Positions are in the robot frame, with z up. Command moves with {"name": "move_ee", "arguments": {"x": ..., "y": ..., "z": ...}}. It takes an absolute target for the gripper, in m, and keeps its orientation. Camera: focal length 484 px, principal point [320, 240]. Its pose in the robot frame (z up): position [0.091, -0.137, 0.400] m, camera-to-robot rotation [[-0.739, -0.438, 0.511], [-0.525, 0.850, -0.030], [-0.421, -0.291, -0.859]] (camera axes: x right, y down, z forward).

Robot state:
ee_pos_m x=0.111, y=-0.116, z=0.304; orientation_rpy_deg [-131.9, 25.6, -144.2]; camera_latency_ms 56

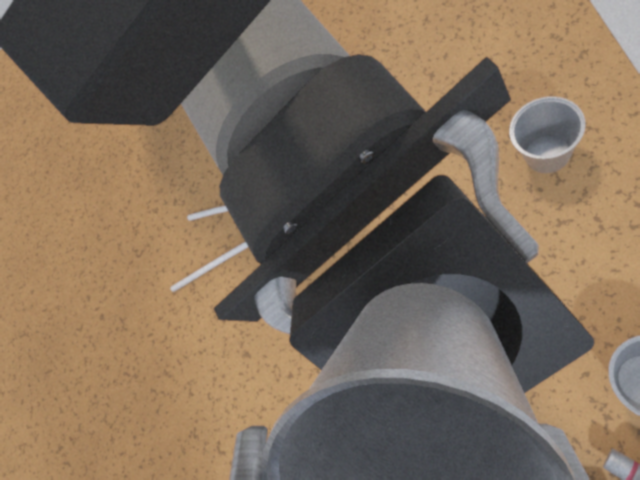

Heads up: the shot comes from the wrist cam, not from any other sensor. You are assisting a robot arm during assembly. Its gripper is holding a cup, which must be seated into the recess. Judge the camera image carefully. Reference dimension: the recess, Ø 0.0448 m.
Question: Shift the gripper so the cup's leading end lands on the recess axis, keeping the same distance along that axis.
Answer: {"name": "move_ee", "arguments": {"x": 0.102, "y": -0.113, "z": 0.293}}
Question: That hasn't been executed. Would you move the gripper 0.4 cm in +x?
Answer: {"name": "move_ee", "arguments": {"x": 0.115, "y": -0.116, "z": 0.304}}
